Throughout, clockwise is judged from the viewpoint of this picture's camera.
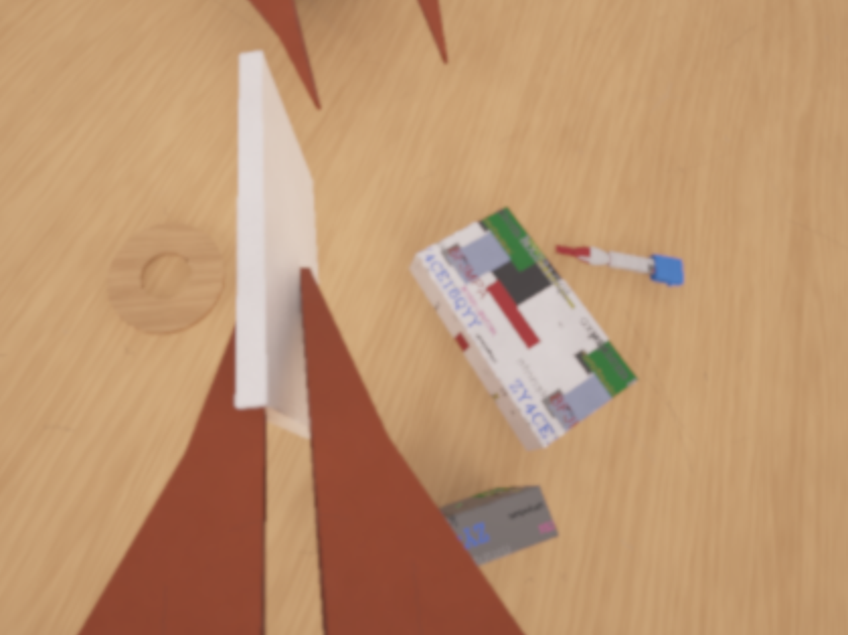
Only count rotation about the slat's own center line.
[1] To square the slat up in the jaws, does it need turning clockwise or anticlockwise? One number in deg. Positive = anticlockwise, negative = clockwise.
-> -12
